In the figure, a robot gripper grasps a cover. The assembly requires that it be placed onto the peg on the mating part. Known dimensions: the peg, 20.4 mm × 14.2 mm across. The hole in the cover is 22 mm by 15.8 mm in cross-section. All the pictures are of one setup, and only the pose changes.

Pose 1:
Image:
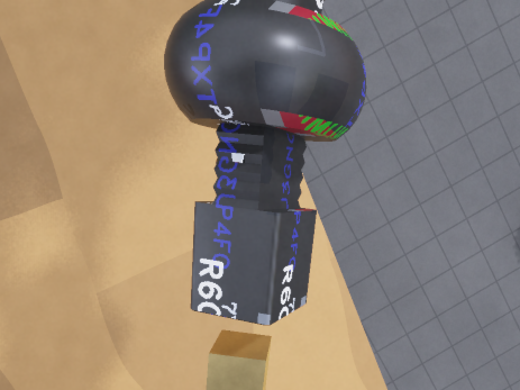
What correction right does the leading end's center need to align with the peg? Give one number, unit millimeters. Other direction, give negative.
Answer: -1.5
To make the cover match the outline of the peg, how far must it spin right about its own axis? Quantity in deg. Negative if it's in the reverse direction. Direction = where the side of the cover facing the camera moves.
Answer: 19
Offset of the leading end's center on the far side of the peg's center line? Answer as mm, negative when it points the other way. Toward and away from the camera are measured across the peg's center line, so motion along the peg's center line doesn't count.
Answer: -3.9
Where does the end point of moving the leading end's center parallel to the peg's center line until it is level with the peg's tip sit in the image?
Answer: (247, 349)

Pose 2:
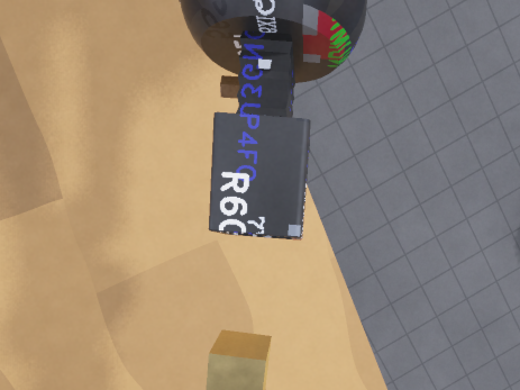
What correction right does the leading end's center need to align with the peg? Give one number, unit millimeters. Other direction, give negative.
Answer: -1.6
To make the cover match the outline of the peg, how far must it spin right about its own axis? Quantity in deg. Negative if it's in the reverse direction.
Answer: 1
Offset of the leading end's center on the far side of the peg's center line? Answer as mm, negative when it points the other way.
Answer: -1.4
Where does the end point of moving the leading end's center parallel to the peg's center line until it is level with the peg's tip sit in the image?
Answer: (248, 346)
